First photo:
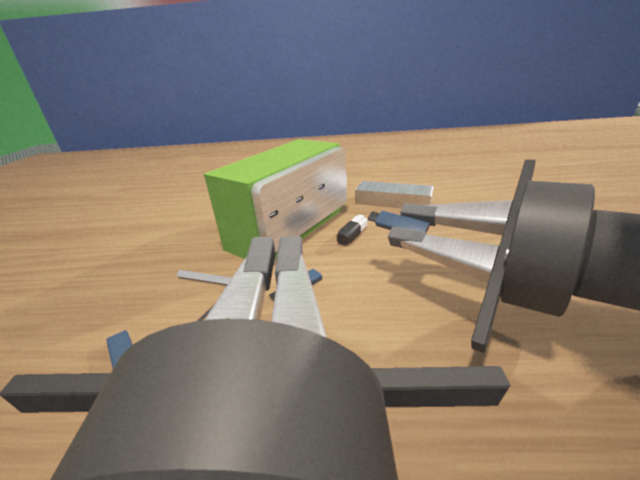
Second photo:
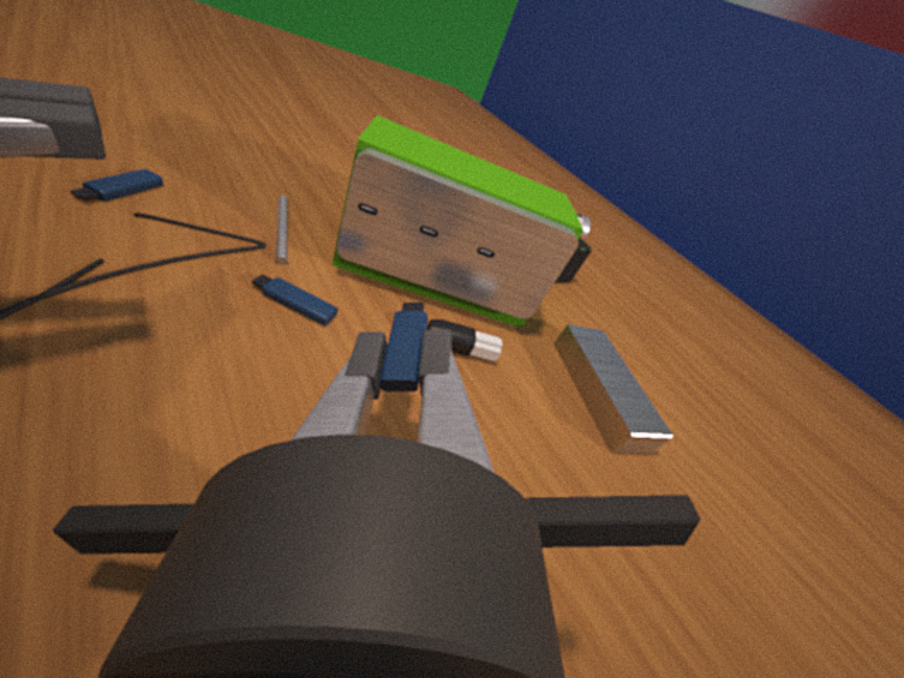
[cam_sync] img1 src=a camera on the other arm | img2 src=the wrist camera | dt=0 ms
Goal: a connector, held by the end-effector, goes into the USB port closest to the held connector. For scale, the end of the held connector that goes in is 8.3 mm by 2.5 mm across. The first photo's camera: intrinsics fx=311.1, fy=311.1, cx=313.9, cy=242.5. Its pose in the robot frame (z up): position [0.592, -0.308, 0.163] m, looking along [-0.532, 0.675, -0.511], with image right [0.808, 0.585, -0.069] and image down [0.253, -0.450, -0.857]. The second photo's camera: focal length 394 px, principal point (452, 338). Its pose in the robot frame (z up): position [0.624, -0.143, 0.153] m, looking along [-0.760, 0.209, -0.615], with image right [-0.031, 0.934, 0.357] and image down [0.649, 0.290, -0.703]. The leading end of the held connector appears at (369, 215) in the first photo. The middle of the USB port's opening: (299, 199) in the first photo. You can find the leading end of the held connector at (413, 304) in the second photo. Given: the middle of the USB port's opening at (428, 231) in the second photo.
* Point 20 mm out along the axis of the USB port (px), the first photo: (319, 203)
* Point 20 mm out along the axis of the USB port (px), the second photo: (425, 250)
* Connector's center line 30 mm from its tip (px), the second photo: (403, 362)
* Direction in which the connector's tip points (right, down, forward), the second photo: [0.05, -0.69, 0.72]
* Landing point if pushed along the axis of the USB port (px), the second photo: (427, 230)
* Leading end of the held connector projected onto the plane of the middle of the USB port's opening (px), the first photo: (298, 199)
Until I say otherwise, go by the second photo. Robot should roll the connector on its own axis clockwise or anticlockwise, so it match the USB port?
clockwise
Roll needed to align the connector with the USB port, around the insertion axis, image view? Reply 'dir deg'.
cw 23.1
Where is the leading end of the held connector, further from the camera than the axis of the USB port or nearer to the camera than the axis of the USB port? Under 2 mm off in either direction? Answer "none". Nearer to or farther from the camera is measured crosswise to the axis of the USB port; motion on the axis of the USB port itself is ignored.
none
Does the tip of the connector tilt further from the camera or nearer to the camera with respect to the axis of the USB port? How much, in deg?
Nearer, 3.2°
